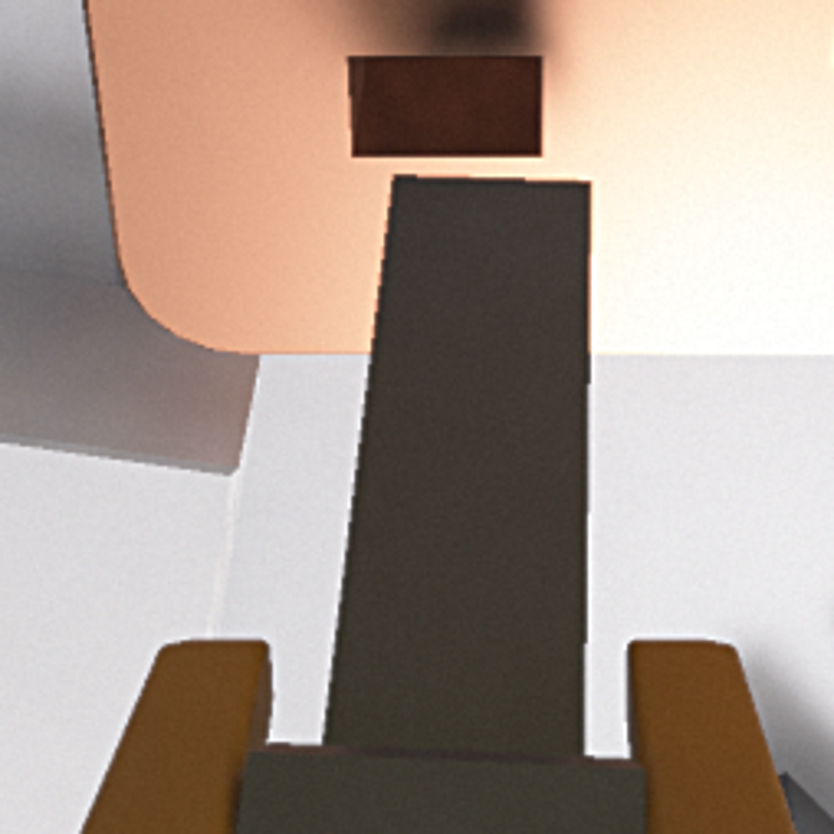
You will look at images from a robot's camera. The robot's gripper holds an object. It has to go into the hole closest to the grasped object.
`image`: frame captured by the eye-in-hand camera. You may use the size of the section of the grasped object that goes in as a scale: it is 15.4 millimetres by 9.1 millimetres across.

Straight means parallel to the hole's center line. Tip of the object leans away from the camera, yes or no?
No
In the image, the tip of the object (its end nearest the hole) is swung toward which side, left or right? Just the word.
right
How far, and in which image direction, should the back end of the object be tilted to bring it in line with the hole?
1.9° to the right
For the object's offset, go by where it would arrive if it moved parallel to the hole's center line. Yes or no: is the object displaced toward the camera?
No
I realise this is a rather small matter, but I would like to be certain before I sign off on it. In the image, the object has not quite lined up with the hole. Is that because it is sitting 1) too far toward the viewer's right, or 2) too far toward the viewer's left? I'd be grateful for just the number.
1
